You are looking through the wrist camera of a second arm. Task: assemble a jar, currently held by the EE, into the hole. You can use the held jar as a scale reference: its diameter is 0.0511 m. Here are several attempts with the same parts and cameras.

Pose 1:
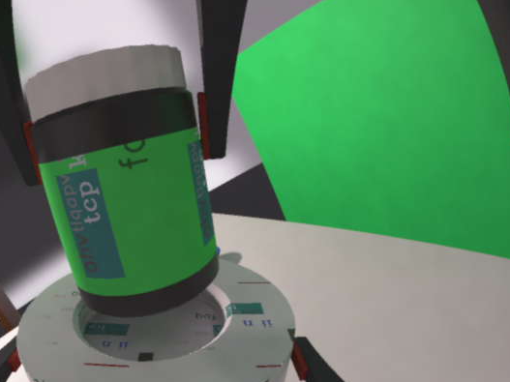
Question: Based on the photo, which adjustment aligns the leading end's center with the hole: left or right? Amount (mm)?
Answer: left, 0.3 mm
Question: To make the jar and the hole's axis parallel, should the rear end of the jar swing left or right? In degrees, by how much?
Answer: right, 9°
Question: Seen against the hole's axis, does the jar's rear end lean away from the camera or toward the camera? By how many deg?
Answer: 0°
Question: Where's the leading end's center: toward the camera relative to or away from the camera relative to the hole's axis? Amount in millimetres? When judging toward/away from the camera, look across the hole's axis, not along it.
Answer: away, 4.9 mm
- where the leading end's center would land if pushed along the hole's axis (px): (151, 300)

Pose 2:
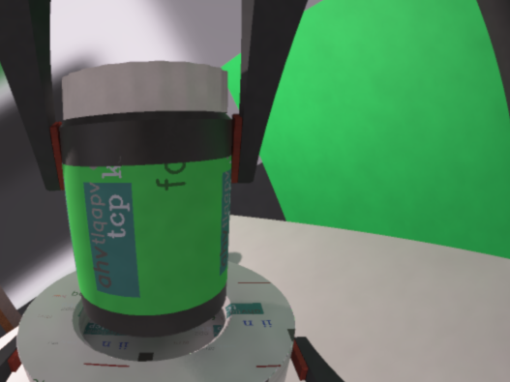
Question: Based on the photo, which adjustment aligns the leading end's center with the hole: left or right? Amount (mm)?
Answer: left, 1.3 mm
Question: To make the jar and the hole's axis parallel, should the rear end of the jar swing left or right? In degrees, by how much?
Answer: 0°
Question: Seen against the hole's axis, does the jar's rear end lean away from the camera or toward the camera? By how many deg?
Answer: 0°
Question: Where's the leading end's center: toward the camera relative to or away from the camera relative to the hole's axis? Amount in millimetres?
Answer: 0.0 mm
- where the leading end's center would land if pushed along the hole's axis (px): (155, 307)

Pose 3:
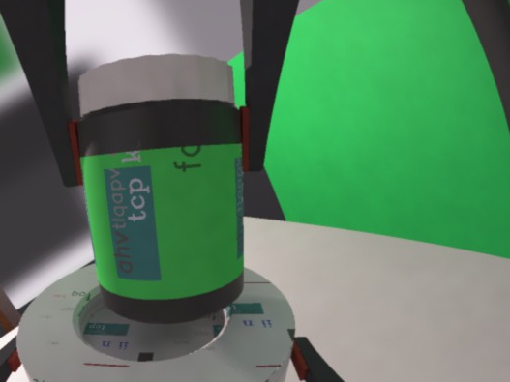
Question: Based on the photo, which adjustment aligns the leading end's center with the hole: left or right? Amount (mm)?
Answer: left, 8.1 mm
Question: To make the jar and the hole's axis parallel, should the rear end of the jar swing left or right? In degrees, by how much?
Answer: right, 3°
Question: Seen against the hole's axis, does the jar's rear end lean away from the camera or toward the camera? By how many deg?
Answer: away, 5°
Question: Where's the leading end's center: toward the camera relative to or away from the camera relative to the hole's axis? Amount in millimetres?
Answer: away, 1.9 mm
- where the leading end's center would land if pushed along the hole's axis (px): (173, 303)

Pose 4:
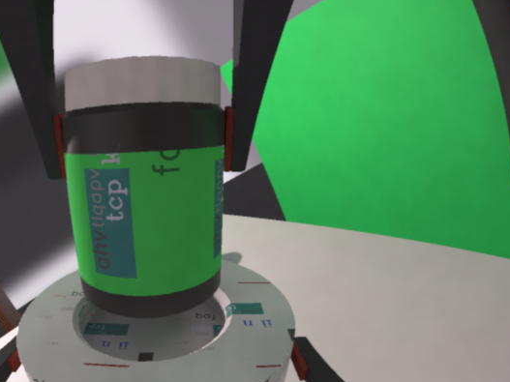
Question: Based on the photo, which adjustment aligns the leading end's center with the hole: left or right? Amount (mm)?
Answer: left, 0.7 mm
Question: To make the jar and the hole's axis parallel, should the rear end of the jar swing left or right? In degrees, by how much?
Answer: 0°
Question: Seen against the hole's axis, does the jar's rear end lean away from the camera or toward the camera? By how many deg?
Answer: 0°
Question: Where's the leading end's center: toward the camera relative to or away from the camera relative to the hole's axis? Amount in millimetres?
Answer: away, 6.6 mm
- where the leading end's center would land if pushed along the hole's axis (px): (152, 298)

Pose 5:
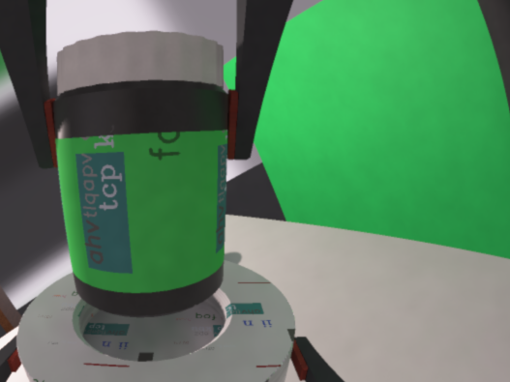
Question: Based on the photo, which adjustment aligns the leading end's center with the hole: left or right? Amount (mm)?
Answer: 0.0 mm
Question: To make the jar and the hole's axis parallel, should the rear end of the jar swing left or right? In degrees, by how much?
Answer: 0°
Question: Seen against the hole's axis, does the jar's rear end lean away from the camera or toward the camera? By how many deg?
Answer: 0°
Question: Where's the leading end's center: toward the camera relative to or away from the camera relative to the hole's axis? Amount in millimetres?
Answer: 0.0 mm
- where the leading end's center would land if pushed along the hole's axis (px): (151, 307)

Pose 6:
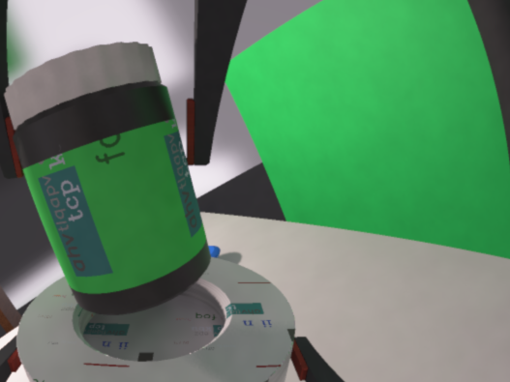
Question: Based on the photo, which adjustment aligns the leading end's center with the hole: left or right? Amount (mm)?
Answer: right, 2.1 mm
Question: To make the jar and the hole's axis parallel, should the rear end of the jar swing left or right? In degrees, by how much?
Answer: right, 14°
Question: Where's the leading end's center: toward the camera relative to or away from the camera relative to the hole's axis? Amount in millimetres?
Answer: away, 5.0 mm
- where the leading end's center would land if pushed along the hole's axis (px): (145, 300)
